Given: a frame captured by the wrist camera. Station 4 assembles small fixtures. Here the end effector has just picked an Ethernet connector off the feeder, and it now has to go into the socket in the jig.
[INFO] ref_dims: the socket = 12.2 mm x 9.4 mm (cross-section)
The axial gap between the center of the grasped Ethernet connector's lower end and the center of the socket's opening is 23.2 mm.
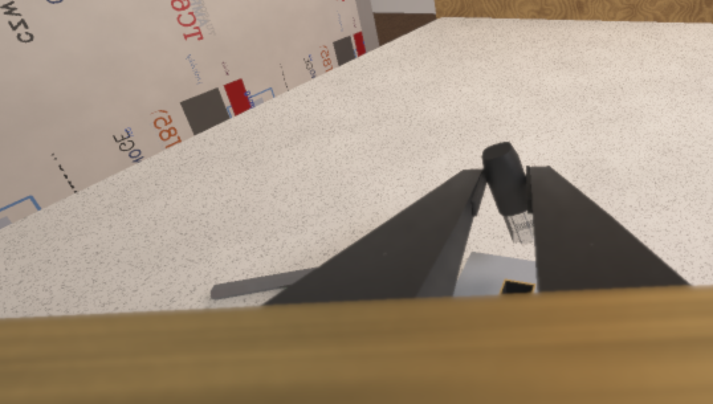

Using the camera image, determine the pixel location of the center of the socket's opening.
[517, 289]
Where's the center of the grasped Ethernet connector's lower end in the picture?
[527, 234]
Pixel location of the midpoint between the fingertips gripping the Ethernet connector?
[506, 172]
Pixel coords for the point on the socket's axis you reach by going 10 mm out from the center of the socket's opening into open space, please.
[516, 271]
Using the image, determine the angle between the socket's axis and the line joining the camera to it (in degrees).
41
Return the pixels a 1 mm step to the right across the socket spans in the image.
2.4
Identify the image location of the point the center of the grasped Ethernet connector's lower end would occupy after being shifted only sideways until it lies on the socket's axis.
[514, 246]
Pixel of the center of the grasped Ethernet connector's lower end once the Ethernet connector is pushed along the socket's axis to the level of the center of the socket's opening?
[529, 277]
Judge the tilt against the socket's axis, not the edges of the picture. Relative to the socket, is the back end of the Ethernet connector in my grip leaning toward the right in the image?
No
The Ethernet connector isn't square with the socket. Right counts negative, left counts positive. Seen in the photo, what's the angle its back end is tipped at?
15°
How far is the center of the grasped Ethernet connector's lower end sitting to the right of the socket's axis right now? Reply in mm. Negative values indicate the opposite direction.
+5.3
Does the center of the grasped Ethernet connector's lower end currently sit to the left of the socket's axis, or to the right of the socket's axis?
right
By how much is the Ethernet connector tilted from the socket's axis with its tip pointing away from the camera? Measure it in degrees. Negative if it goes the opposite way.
-5
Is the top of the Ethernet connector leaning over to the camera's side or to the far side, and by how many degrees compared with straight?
To the far side, 5 degrees.
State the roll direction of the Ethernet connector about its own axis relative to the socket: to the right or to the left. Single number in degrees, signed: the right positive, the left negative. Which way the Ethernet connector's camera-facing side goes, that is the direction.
+15
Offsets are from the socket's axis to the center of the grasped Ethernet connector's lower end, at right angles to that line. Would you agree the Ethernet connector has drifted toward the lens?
No
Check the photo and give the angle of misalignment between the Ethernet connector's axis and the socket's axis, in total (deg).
15
